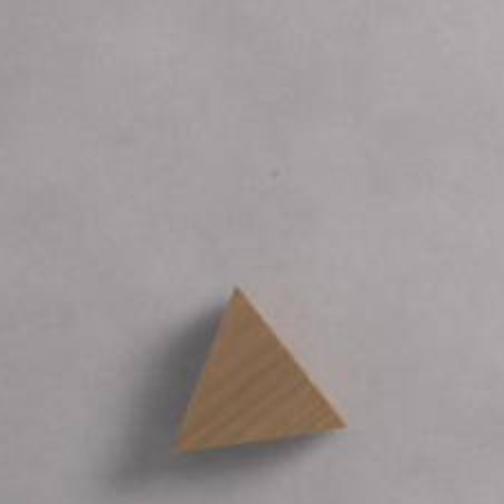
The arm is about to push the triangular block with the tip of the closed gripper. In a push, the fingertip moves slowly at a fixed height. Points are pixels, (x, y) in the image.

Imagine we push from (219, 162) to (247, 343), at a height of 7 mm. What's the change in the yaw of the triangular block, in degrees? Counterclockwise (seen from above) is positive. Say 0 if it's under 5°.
0
